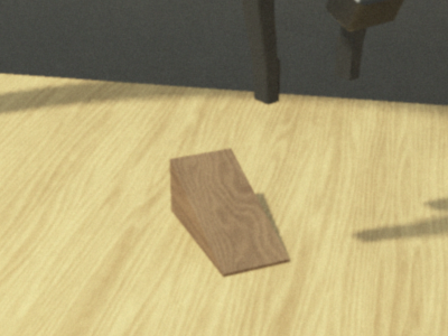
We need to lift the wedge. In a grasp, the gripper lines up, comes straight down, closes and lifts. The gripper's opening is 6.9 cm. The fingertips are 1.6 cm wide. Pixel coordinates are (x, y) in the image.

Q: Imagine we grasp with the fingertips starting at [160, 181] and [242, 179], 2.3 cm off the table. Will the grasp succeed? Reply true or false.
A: false
